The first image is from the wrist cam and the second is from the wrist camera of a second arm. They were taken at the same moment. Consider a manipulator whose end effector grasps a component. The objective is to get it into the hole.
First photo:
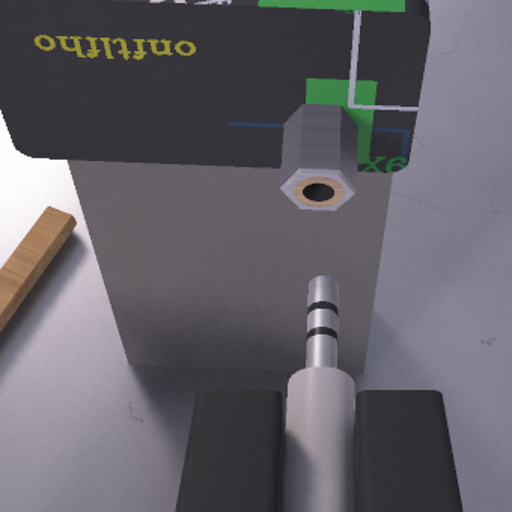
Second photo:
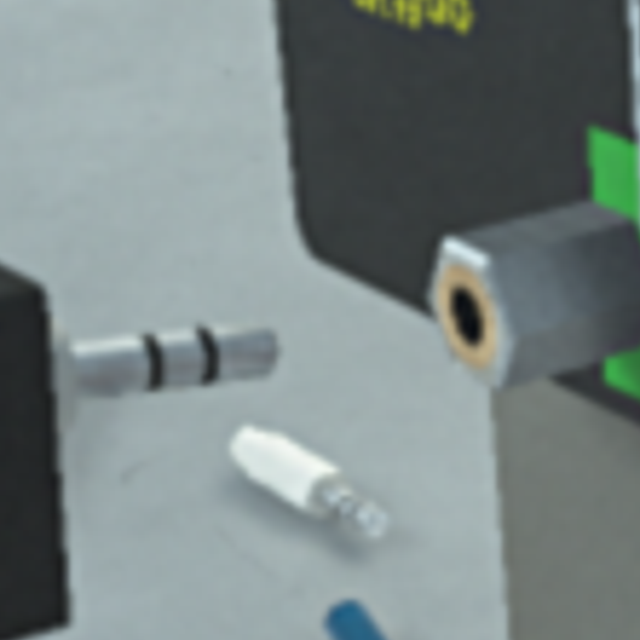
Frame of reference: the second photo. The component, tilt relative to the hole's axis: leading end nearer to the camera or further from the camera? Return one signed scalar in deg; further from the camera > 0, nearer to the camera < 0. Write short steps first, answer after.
If it were straight, the component would be seen about 66° from end-on
It's seen about 62° from end-on
Its tail end leans 66 - 62 = 4° nearer to the camera, so its leading end points further from the camera
Answer: 4
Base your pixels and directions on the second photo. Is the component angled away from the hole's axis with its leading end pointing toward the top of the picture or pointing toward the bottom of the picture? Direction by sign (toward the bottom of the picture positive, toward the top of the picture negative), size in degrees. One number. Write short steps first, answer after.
Leading end at (268, 347)
10 mm back along its center line: (115, 366)
If it were straight, that would be at (116, 389)
The difference has a component of 22.2 px toward the top of the picture
At about 17.02 px/mm, that's 22.2 / 17.02 = 1.3 mm
Its tail end leans asin(1.3 / 10) = 7° that way, so its leading end points toward the bottom of the picture
Answer: 7
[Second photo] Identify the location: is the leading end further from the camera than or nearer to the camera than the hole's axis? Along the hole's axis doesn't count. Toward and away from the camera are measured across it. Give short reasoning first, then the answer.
The second photo: leading end at (268, 347), hole at (467, 316)
The first photo: leading end at (323, 281), hole at (318, 192)
Let g be the gap along the axis, d the offset away from the second photo's camera, and s the offset downward in the second photo
s ≈ -1.4 mm
In the second photo it looks 12.0 mm out along the axis: 0.88 g + 0.47 d = 12.0
In the first photo it looks 1.0 mm across the axis (right is positive): -0.92 d + 0.39 s = 1.0
Solving: g = 14.5 mm, d = -1.7 mm
Answer: nearer
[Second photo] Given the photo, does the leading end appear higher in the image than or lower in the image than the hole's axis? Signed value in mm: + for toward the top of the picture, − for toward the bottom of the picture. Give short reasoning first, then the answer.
Leading end at (268, 347), hole at (467, 316)
Gap along the axis ≈ 14.5 mm
Pushed straight in, it lands at (473, 291)
Its miss has a component of 22.0 px toward the top of the picture
Scale that way ≈ 15.68 px/mm
Offset = 22.0 / 15.68 = 1.4 mm
Answer: 1.4
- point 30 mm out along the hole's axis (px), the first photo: (310, 415)
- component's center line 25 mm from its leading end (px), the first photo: (319, 484)
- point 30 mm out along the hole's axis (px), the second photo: (24, 440)
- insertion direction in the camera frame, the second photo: [0.76, -0.25, 0.60]
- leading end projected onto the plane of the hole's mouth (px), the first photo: (326, 183)
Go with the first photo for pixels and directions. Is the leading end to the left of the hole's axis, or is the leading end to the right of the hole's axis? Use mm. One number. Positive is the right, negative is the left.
1.0
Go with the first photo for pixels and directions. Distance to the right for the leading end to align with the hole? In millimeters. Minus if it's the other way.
-1.0
